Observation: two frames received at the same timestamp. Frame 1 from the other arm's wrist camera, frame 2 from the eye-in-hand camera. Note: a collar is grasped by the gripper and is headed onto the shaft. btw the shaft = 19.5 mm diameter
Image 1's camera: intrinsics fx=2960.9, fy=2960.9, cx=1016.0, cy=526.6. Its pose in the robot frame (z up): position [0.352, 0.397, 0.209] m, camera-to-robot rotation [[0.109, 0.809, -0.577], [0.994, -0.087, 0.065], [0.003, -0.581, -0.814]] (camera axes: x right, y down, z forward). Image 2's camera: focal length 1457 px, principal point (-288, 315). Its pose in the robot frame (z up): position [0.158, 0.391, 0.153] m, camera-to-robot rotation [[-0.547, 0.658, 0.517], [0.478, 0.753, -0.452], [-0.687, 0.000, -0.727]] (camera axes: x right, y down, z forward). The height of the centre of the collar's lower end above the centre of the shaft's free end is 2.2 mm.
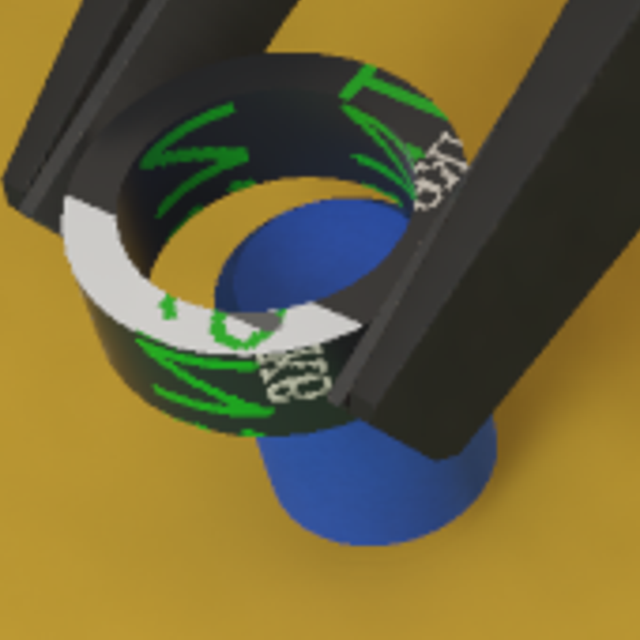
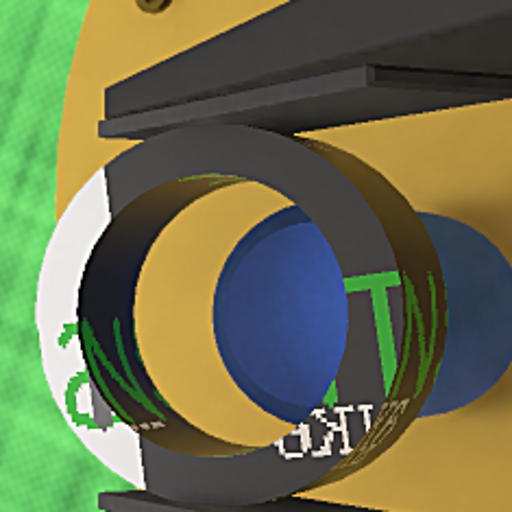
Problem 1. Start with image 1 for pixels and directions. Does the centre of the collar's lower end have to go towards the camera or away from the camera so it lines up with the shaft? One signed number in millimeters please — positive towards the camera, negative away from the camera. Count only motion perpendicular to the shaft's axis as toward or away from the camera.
-2.2
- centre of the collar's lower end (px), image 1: (292, 284)
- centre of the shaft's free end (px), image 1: (332, 272)
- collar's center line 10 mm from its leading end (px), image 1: (267, 199)
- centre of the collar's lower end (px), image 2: (256, 314)
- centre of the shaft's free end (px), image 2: (313, 314)
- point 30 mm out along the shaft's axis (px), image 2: (144, 314)
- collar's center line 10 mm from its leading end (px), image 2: (204, 315)
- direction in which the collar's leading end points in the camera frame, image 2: [0.69, -0.01, 0.73]
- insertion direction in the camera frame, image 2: [0.69, 0.00, 0.73]
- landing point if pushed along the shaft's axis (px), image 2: (267, 314)
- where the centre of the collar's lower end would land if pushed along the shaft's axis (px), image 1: (297, 302)
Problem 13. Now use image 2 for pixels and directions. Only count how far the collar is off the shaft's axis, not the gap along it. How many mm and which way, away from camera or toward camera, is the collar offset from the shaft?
3.9 mm away from the camera.
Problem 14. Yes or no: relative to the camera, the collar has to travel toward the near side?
Yes
